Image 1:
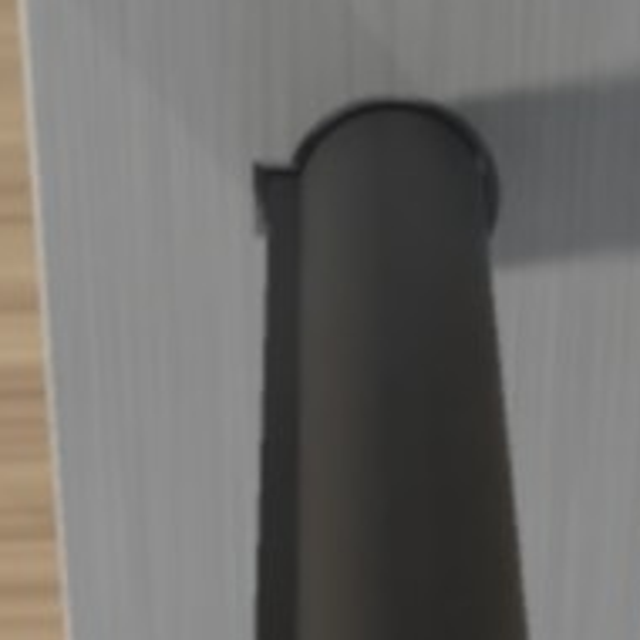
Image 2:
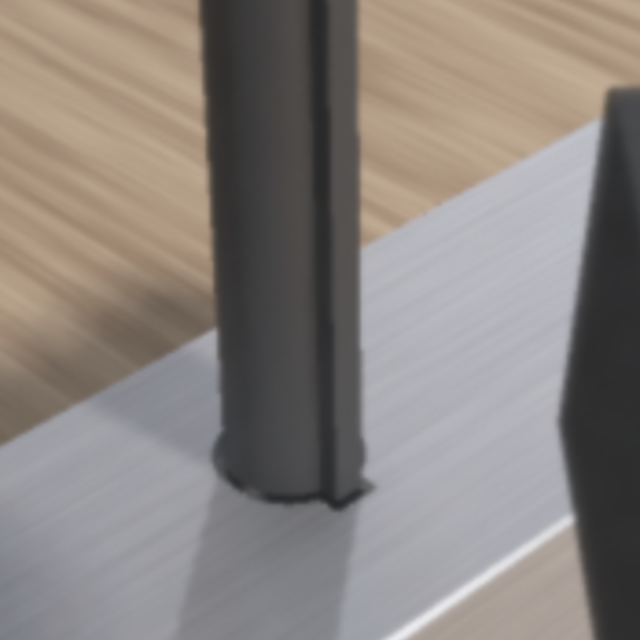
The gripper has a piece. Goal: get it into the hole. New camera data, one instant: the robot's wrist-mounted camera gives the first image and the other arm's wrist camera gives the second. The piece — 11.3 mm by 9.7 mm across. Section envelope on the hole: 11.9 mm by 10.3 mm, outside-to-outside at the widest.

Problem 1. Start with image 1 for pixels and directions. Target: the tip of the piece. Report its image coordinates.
[391, 200]

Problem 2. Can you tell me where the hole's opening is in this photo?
[391, 198]

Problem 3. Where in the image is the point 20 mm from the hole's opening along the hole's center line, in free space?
[398, 382]

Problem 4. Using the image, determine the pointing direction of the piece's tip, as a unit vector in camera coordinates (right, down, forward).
[0.00, -0.65, 0.76]

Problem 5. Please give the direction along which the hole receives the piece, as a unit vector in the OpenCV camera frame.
[0.00, -0.65, 0.76]

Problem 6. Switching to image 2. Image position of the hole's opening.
[289, 453]

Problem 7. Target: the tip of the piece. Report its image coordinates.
[289, 451]

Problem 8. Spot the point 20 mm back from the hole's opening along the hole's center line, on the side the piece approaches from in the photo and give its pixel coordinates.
[282, 227]

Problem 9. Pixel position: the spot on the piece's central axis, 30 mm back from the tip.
[277, 98]

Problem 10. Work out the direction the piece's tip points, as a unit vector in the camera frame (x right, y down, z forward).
[0.04, 0.83, 0.55]

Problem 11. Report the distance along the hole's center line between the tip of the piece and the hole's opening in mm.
0.2 mm

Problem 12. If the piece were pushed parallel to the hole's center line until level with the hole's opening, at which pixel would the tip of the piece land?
[289, 453]

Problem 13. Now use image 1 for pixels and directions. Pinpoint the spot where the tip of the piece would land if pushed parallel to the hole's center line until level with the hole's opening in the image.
[391, 198]

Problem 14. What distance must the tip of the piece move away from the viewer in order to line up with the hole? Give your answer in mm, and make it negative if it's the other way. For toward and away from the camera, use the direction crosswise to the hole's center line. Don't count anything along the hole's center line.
0.0
